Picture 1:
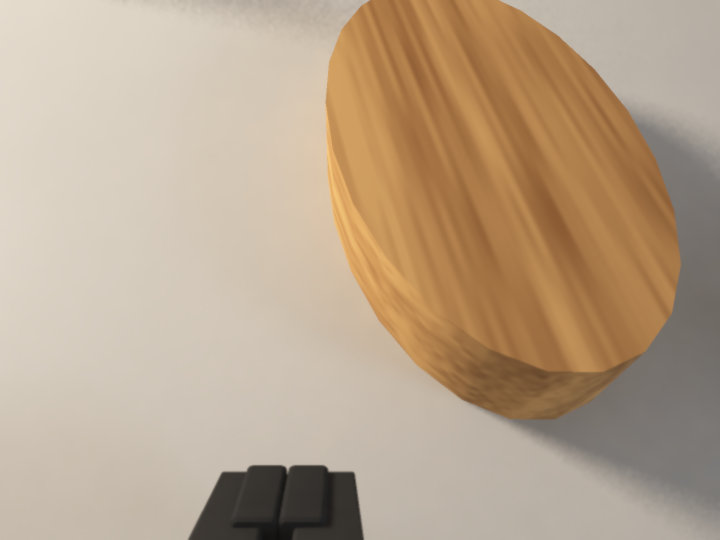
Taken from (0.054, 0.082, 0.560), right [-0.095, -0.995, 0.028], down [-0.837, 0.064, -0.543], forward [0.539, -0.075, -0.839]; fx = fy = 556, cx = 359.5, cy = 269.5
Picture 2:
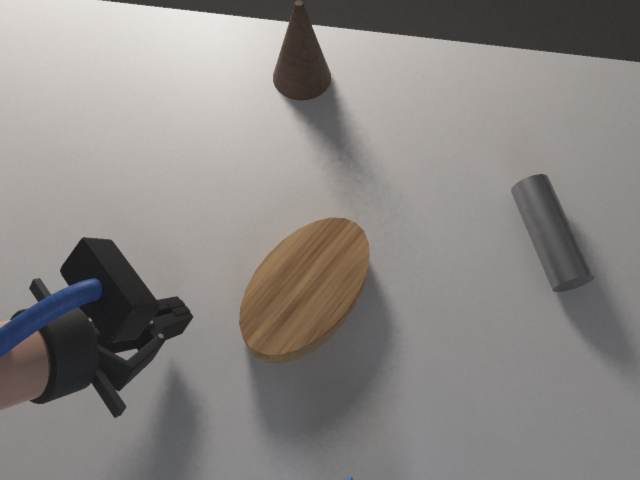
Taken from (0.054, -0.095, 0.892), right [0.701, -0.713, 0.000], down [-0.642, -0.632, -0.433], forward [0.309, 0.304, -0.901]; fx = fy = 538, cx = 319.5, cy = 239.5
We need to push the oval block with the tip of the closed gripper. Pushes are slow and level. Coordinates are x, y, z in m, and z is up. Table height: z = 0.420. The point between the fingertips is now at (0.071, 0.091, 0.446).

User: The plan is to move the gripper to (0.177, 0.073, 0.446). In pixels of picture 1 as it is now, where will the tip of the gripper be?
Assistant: (340, 127)

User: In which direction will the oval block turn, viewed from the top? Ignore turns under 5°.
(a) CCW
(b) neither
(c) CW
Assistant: c

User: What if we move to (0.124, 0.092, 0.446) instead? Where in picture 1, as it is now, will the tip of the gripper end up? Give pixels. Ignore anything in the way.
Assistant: (278, 285)

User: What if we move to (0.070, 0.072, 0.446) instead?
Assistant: (390, 524)

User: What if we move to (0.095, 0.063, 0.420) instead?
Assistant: (403, 428)

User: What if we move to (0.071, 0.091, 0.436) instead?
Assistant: (292, 534)
